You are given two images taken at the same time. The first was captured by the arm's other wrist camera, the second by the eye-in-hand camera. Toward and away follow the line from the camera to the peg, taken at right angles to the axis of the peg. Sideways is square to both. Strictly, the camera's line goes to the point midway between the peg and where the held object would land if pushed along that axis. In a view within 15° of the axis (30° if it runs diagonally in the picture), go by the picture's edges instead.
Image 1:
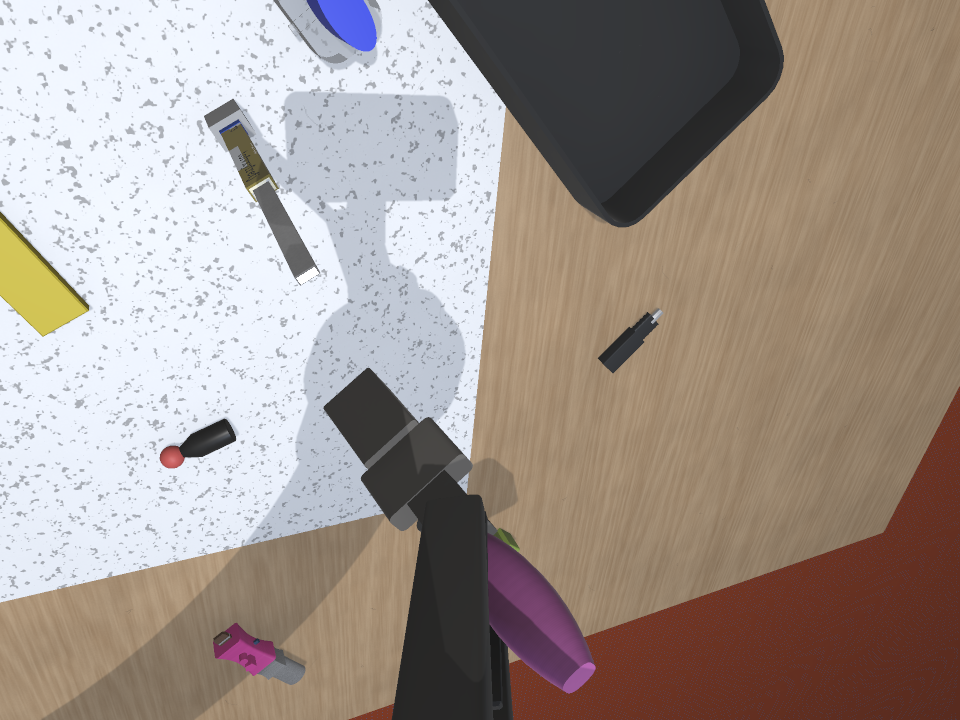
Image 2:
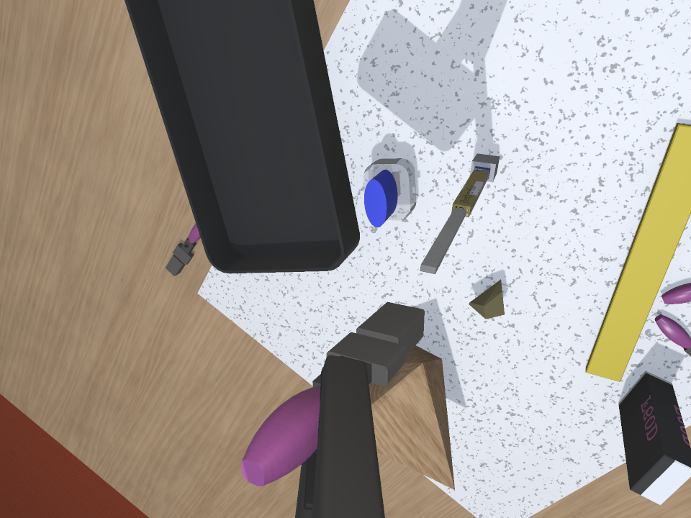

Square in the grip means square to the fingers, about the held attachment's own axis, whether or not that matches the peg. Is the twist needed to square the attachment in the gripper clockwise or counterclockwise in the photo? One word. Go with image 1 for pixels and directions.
clockwise

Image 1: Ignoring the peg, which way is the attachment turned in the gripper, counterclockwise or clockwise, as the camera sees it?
It's turned counterclockwise in the gripper.

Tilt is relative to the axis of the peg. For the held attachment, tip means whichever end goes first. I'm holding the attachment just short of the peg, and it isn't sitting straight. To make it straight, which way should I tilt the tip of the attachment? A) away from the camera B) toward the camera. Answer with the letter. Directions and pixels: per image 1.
A

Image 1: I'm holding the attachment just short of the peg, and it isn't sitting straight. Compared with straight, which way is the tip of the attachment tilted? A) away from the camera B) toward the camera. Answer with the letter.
B

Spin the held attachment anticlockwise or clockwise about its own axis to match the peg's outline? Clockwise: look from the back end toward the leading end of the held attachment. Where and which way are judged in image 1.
clockwise

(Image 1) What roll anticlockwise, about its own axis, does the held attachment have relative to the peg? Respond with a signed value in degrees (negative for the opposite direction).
+6

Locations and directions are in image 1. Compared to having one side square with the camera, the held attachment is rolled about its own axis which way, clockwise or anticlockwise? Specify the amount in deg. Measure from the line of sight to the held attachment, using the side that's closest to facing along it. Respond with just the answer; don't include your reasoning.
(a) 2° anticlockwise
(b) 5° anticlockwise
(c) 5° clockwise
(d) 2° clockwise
b

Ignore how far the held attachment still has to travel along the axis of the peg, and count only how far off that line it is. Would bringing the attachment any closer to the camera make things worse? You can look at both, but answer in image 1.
No

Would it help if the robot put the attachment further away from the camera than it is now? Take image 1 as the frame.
No
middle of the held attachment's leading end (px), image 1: (356, 398)
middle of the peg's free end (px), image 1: (307, 275)
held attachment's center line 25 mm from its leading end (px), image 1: (417, 474)
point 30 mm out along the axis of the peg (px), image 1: (338, 334)
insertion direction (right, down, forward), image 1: [-0.40, -0.50, 0.77]
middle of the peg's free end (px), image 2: (427, 269)
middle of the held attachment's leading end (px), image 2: (405, 319)
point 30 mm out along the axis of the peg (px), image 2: (405, 309)
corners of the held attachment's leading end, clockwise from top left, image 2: (386, 301), (425, 309), (423, 337), (386, 328)
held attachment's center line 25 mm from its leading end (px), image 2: (365, 358)
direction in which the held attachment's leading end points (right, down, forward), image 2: [0.48, -0.29, 0.83]
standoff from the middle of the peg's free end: 44 mm
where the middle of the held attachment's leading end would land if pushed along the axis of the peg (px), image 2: (438, 257)
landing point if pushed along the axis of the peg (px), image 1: (309, 300)
